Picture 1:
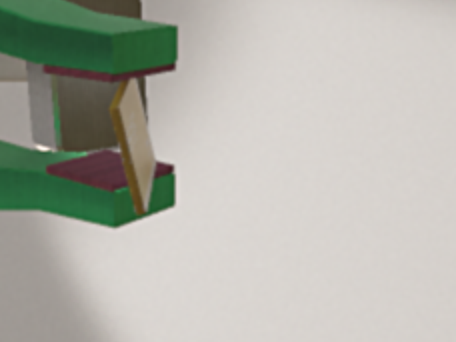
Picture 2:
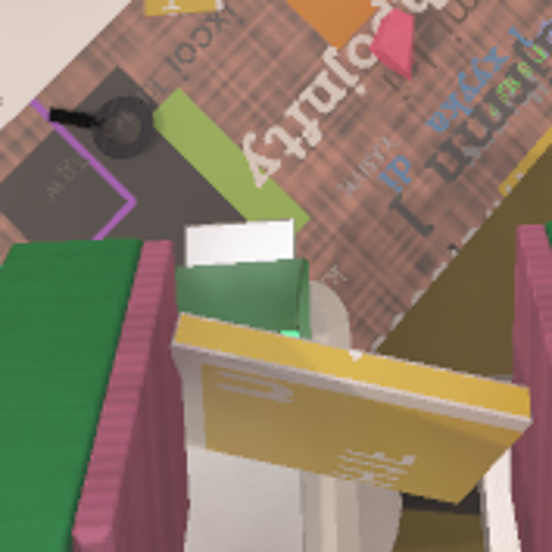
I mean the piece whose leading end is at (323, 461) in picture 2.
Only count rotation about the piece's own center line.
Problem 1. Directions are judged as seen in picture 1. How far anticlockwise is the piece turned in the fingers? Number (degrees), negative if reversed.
13
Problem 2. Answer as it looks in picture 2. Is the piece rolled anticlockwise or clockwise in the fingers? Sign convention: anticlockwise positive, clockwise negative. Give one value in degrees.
-13
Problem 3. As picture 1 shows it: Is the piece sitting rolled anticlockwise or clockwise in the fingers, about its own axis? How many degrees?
13° anticlockwise
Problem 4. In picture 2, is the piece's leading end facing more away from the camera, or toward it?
away
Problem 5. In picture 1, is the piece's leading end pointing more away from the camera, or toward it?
toward
